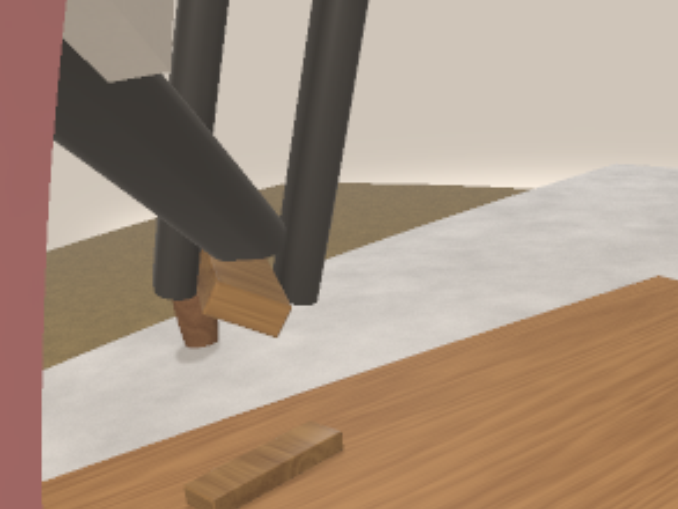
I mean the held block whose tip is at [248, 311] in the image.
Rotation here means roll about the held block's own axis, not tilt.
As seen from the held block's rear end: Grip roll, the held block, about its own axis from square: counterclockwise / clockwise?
counterclockwise
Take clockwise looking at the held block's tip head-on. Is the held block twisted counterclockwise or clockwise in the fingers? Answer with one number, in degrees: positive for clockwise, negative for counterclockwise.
17
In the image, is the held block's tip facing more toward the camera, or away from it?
toward
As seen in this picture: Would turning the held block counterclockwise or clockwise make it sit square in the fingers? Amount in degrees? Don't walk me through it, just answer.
counterclockwise, 17°
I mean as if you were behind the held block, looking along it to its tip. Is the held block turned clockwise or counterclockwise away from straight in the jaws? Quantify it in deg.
counterclockwise, 17°
